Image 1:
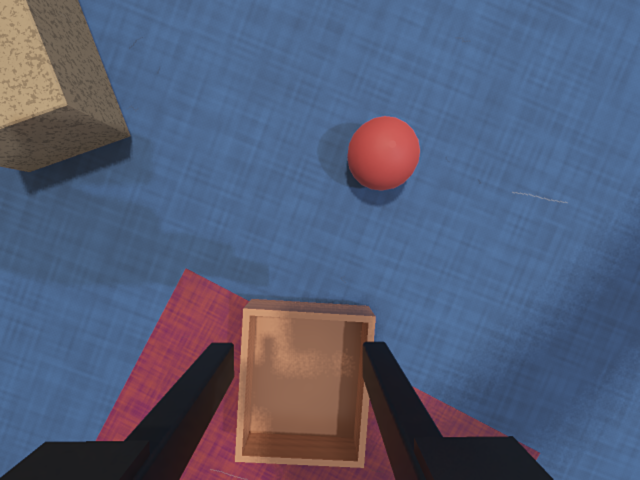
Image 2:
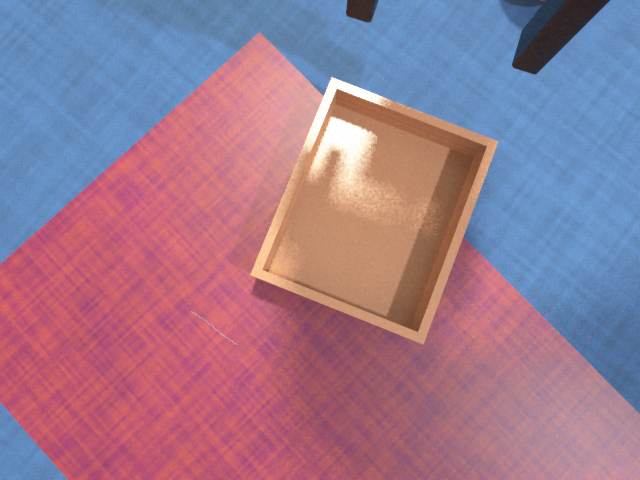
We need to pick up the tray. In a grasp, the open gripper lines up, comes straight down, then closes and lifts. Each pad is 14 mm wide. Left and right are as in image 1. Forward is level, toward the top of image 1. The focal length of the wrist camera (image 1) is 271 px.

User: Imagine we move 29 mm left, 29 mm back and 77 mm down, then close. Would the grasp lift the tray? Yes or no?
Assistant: Yes

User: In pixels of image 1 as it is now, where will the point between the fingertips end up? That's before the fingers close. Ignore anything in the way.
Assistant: [262, 345]

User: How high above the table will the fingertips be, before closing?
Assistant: 7 mm

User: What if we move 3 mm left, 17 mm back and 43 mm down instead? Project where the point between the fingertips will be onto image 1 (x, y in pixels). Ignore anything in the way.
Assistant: [297, 351]

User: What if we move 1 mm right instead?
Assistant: [301, 357]

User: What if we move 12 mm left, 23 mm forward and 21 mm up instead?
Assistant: [251, 318]

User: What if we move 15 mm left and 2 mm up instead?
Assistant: [256, 362]

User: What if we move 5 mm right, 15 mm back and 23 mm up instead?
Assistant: [311, 448]

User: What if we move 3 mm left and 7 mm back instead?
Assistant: [291, 378]

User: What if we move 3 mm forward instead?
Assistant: [298, 352]
